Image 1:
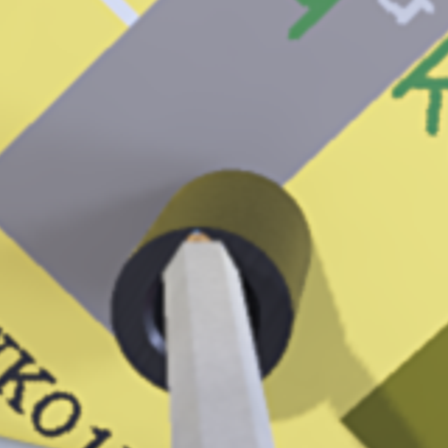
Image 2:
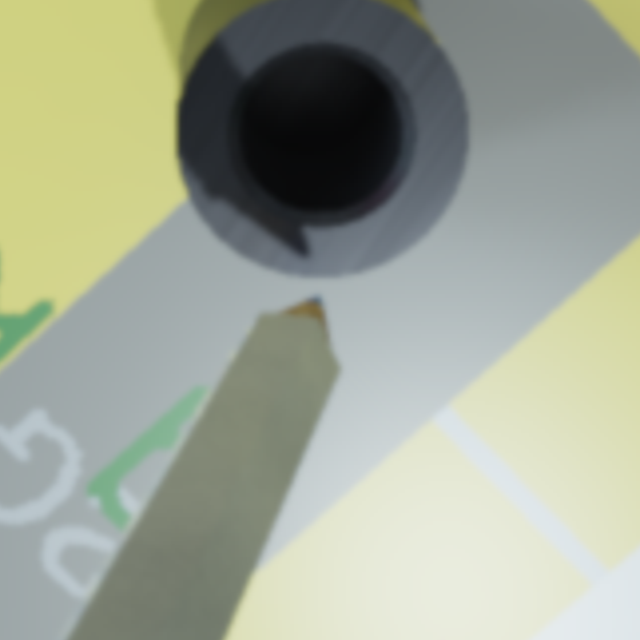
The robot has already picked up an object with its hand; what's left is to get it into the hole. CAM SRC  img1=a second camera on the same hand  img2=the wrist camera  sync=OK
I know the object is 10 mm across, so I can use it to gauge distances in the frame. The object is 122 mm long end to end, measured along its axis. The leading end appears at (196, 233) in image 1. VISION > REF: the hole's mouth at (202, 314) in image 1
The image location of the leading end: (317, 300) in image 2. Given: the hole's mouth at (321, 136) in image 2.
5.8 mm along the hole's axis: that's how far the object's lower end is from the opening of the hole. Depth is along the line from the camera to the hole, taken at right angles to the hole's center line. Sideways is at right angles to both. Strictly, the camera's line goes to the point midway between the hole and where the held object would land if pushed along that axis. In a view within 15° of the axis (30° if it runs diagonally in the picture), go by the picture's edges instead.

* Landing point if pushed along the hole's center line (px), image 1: (202, 223)
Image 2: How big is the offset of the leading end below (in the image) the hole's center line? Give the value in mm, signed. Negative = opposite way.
+15.0
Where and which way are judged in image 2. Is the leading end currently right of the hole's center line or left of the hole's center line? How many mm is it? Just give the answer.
Left, 0.6 mm
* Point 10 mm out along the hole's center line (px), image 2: (327, 158)
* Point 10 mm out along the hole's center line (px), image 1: (191, 337)
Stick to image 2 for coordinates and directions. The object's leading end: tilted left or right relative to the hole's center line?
Right
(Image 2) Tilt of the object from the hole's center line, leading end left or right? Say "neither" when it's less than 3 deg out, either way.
Right
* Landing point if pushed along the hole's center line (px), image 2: (314, 283)
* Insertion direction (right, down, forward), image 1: [0.00, -0.21, 0.98]
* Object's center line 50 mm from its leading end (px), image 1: (211, 352)
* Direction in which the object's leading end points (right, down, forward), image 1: [-0.19, -0.21, 0.96]
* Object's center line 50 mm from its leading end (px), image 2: (221, 487)
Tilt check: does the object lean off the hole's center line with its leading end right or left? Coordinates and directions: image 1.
Left
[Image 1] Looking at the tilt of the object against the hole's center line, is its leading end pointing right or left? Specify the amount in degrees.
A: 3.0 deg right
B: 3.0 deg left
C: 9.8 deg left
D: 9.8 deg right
C
